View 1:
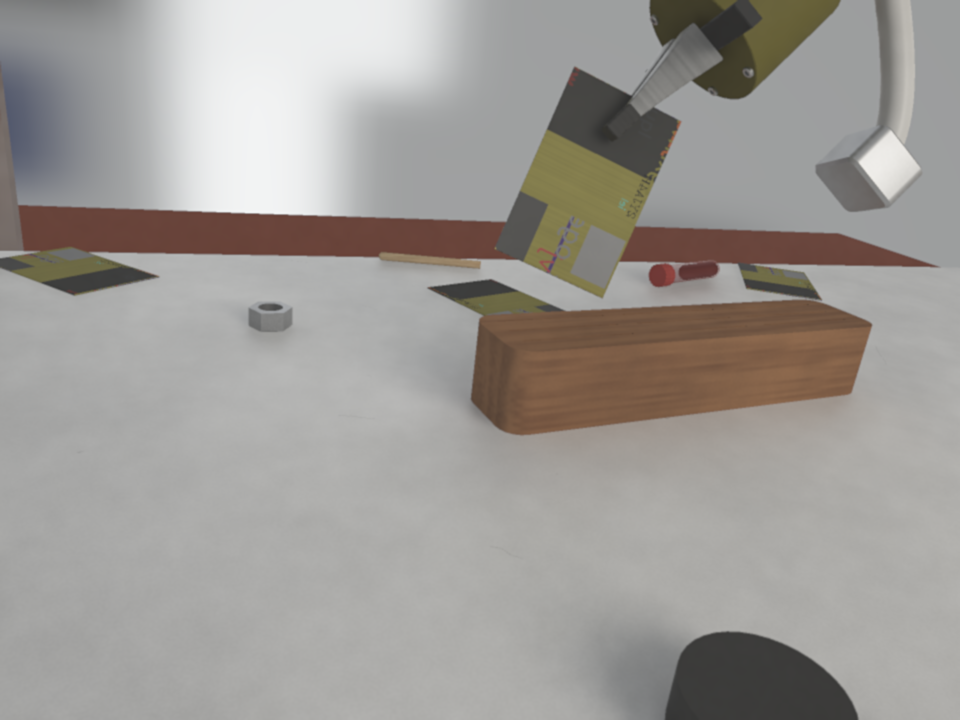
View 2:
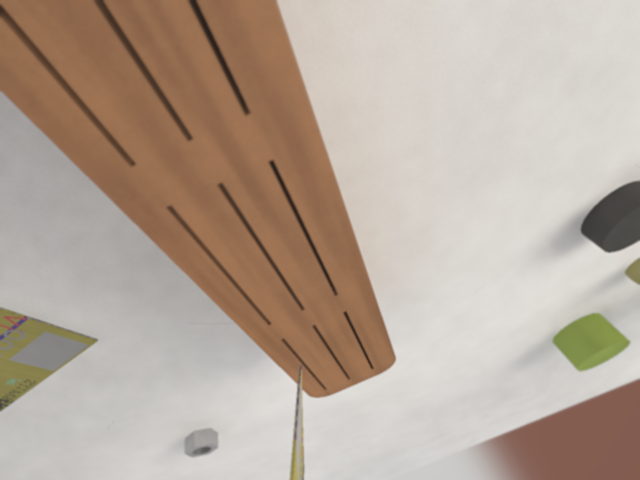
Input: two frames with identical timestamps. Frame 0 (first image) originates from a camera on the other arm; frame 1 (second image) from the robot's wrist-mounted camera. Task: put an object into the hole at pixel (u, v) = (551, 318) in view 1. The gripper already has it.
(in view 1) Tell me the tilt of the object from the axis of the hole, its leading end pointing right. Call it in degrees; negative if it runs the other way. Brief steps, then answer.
Leading end at [549, 274]
50 mm back along its center line: [595, 169]
If it were straight, that would be at [564, 159]
The difference has a component of 32.0 px right
At about 2.33 px/mm, that's 32.0 / 2.33 = 13.7 mm
Its tail end leans asin(13.7 / 50) = 16° that way, so its leading end points left
So: -16
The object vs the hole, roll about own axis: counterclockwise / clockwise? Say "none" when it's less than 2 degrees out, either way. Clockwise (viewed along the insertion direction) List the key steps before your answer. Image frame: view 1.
Across its leading end, its midline runs from [497, 250] to [599, 297]
Matched to the hole, that would run from [504, 251] to [590, 295]
So it's rolled about 21° clockwise
So: Clockwise
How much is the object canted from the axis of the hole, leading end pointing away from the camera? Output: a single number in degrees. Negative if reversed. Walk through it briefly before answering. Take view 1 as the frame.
If it were straight, the object would be seen about 75° from end-on
It's seen about 95° from end-on
Its tail end leans 95 - 75 = 20° away from the camera, so its leading end points towards the camera
So: -20
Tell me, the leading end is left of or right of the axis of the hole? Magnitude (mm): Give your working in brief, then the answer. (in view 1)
Leading end at [549, 274], hole at [551, 318]
Gap along the axis ≈ 18.3 mm
Pushed straight in, it lands at [543, 312]
Its miss has a component of 8.9 px left
Scale that way ≈ 2.23 px/mm
Offset = 8.9 / 2.23 = 4.0 mm
So: 4.0 mm left
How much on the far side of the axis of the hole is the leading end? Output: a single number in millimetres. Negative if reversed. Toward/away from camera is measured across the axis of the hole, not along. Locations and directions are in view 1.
6.0
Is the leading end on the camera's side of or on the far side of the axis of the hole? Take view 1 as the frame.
Far side
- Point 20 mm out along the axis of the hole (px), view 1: [558, 274]
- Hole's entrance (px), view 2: [307, 367]
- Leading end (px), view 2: [301, 421]
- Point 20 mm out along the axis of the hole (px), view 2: [320, 418]
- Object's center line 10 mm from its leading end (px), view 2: [300, 447]
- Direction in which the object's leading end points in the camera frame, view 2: [0.00, -0.38, 0.93]
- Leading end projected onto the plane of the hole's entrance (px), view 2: [291, 375]
